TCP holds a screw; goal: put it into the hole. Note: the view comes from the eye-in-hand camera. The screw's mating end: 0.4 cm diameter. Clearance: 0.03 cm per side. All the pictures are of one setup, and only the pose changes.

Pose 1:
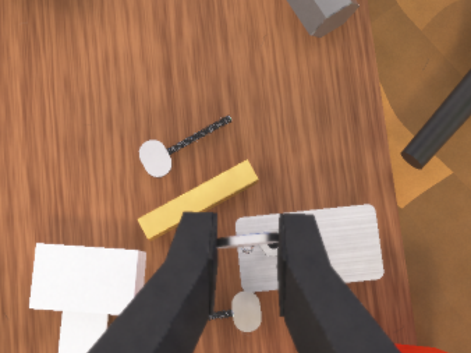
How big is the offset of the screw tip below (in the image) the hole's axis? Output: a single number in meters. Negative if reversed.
0.003

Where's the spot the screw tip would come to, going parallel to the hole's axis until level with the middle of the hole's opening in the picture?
(247, 250)

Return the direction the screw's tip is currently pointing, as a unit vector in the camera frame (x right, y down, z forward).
[0.03, 0.15, 0.99]

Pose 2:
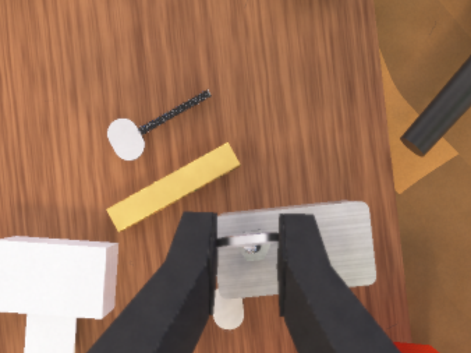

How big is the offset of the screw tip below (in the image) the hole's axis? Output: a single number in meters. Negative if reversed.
0.001

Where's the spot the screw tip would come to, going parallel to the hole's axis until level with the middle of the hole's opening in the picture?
(250, 247)

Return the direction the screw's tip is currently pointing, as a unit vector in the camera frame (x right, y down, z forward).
[0.06, 0.15, 0.99]

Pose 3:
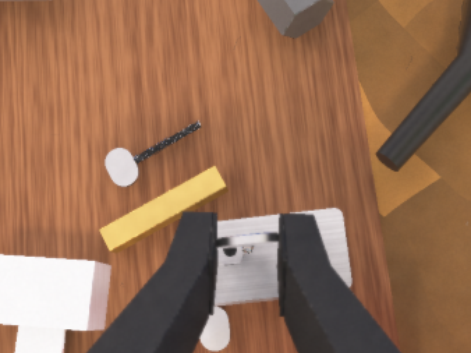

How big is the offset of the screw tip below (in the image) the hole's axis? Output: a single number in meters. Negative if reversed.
0.000

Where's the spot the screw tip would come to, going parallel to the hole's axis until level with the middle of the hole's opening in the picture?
(249, 249)

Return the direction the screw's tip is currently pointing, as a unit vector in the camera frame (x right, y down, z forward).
[0.03, 0.15, 0.99]

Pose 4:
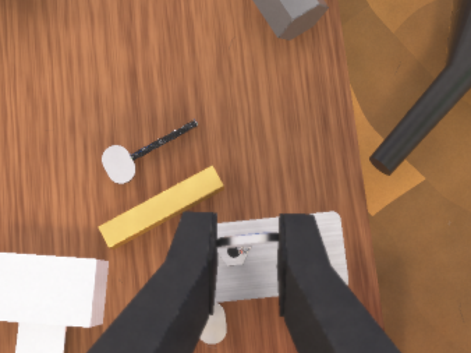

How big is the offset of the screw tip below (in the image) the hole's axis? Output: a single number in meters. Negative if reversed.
0.000

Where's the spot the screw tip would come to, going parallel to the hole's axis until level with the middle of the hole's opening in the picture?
(243, 250)

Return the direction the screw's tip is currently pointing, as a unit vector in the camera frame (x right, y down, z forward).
[-0.01, 0.15, 0.99]

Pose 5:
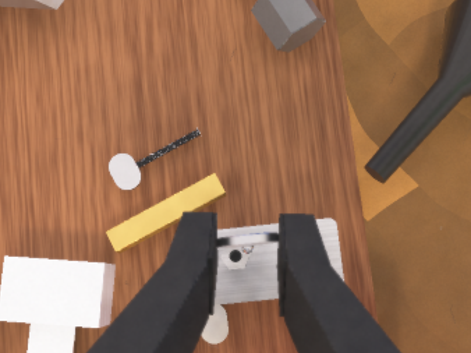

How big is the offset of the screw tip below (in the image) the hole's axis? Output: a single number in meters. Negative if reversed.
-0.002

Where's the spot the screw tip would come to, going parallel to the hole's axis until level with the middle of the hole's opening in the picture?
(247, 251)

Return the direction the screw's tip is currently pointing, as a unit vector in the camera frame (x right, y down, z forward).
[0.03, 0.15, 0.99]

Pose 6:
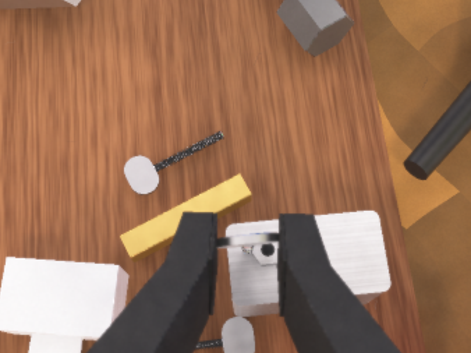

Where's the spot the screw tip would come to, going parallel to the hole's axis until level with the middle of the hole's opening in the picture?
(247, 249)

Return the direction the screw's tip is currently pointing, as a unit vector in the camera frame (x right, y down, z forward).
[0.03, 0.15, 0.99]

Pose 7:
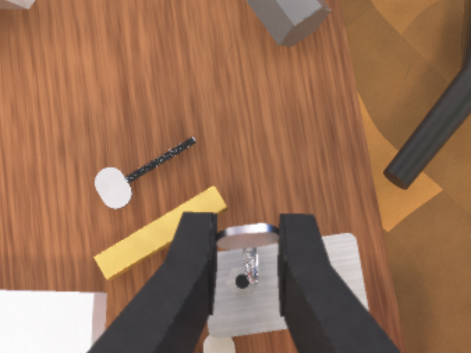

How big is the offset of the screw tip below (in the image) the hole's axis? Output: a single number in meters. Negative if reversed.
-0.001

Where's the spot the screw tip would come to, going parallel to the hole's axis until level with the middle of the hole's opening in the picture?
(252, 276)

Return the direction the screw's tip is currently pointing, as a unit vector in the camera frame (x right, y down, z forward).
[0.07, 0.42, 0.91]

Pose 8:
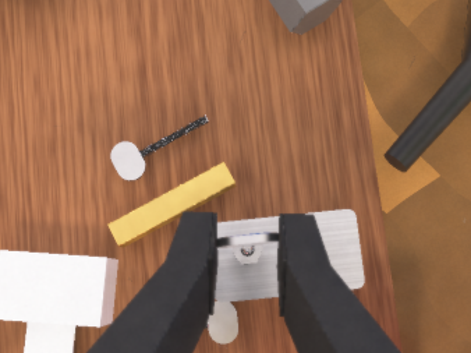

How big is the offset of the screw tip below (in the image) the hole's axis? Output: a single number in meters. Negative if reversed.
0.000

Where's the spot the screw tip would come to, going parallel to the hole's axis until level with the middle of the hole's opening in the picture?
(247, 249)

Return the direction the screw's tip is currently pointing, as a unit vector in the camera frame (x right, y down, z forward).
[0.03, 0.15, 0.99]
